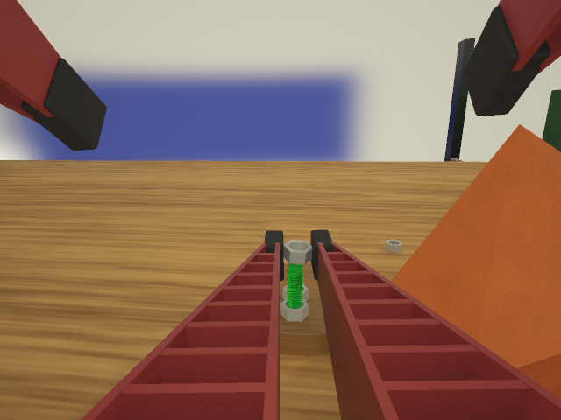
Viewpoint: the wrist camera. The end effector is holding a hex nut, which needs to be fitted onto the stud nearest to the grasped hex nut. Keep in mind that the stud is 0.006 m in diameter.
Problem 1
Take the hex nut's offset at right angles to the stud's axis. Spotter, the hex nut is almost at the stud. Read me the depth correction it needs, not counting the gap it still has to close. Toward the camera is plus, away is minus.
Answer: -2.1 mm

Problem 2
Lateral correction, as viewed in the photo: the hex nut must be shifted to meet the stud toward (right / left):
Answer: Left

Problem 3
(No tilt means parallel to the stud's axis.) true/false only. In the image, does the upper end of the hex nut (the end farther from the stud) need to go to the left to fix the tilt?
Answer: true

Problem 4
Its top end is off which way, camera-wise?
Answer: Toward the camera.
